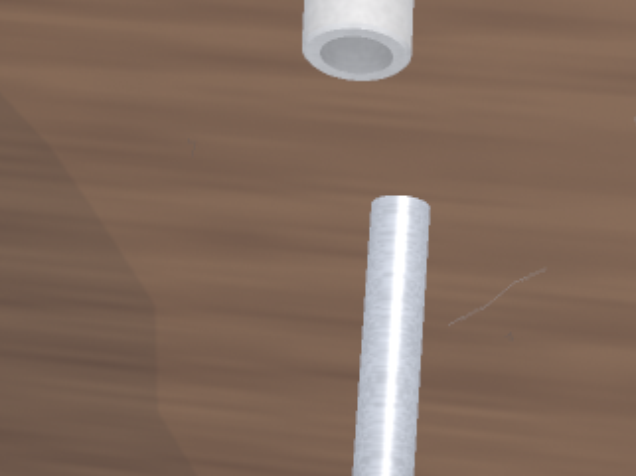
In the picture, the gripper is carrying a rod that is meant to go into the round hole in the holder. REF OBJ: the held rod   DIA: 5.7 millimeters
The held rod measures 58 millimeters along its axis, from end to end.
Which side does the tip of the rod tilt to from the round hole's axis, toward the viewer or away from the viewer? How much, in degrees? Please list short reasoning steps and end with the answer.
If it were straight, the rod would be seen about 67° from end-on
It's seen about 68° from end-on
Its rear end leans 68 - 67 = 1° away from the viewer, so its tip points toward the viewer
So: toward, 1 deg
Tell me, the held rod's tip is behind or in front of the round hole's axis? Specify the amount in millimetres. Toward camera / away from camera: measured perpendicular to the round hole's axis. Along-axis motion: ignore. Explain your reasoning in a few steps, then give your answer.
Tip at [400, 206], round hole at [356, 55]
Gap along the axis ≈ 16.4 mm
Pushed straight in, it lands at [406, 52]
Its miss has a component of 6.0 px toward the viewer
Scale that way ≈ 5.11 px/mm
Offset = 6.0 / 5.11 = 1.2 mm
So: in front, 1.2 mm
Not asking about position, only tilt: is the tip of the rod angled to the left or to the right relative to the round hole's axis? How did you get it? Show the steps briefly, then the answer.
Tip at [400, 206]
20 mm back along its center line: [387, 406]
If it were straight, that would be at [393, 405]
The difference has a component of 5.6 px to the left
At about 10.63 px/mm, that's 5.6 / 10.63 = 0.5 mm
Its rear end leans asin(0.5 / 20) = 1° that way, so its tip points to the right
So: right
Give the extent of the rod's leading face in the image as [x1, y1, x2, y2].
[371, 195, 429, 217]
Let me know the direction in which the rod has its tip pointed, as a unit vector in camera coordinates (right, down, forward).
[0.05, -0.98, 0.19]
